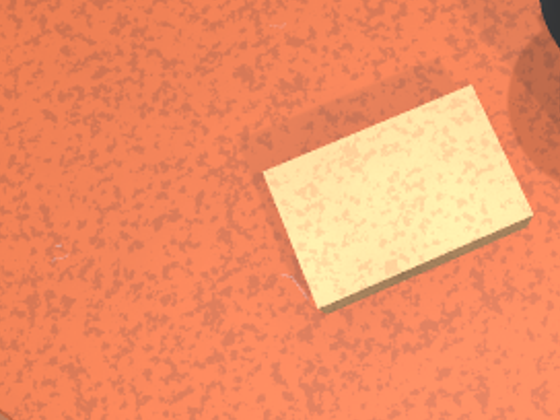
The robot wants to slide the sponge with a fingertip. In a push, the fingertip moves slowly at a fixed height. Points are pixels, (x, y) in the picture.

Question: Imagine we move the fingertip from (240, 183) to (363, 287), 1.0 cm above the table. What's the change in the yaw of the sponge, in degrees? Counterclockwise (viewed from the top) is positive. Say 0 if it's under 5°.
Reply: 35
